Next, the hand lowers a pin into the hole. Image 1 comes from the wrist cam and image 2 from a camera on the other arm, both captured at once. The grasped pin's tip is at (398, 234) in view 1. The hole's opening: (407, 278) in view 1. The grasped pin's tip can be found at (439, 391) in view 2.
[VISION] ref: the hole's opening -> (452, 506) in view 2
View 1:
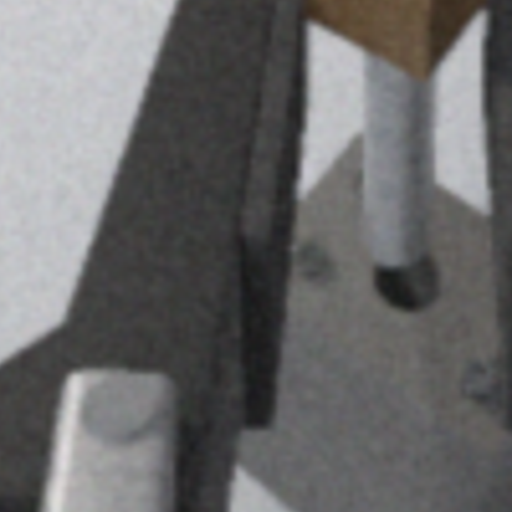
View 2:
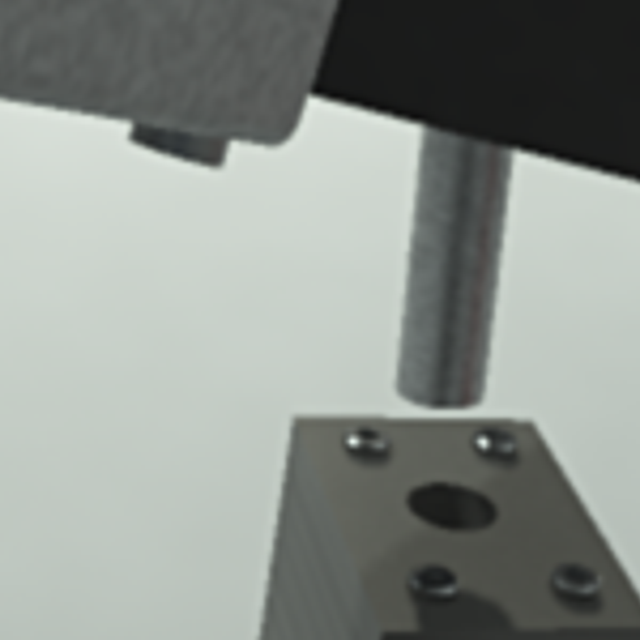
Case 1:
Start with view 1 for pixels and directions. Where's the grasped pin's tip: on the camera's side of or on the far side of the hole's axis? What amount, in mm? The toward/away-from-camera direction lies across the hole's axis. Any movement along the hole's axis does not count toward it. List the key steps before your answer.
View 1: tip at (398, 234), hole at (407, 278)
View 2: tip at (439, 391), hole at (452, 506)
Let g be the gap along the axis, d the offset away from view 1's camera, and s the offset to the right in view 1
s ≈ -1.7 mm
In view 1 it looks 4.0 mm out along the axis: 0.54 g + 0.84 d + 0.01 s = 4.0
In view 2 it looks 9.2 mm out along the axis: 0.87 g + 0.37 d - 0.34 s = 9.2
Solving: g = 10.8 mm, d = -2.2 mm
Final answer: 2.2 mm to the camera's side
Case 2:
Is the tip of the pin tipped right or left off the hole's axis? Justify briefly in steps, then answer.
Tip at (398, 234)
30 mm back along its center line: (401, 47)
If it were straight, that would be at (426, 48)
The difference has a component of 24.9 px left
At about 10.11 px/mm, that's 24.9 / 10.11 = 2.5 mm
Its tail end leans asin(2.5 / 30) = 5° that way, so its tip points right
Final answer: Right
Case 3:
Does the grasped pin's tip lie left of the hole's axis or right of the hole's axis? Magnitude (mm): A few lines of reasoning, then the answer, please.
Tip at (398, 234), hole at (407, 278)
Gap along the axis ≈ 10.9 mm
Pushed straight in, it lands at (389, 294)
Its miss has a component of 15.3 px left
Scale that way ≈ 8.88 px/mm
Offset = 15.3 / 8.88 = 1.7 mm
Final answer: 1.7 mm left
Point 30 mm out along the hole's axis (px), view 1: (434, 104)
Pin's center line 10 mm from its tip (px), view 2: (452, 278)
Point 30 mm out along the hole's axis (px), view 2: (515, 182)
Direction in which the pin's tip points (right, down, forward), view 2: [-0.10, 0.92, 0.37]
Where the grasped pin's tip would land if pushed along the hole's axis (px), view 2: (418, 503)
